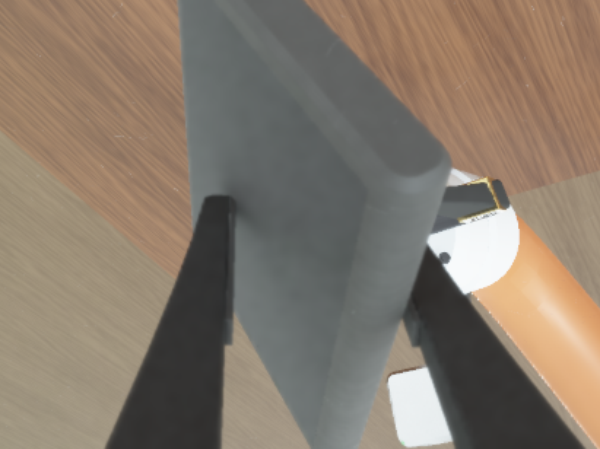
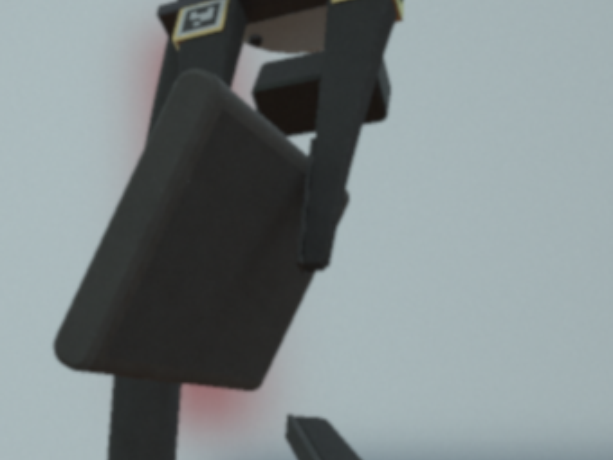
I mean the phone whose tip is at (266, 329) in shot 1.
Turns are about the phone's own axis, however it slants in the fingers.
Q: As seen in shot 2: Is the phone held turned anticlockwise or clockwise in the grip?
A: clockwise
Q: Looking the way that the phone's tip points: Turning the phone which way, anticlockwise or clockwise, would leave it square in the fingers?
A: clockwise
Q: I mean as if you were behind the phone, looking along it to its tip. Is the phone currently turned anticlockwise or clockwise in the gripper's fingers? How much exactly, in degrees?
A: anticlockwise, 30°
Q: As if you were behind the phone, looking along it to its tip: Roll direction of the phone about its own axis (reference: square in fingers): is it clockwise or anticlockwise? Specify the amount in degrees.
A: anticlockwise, 30°
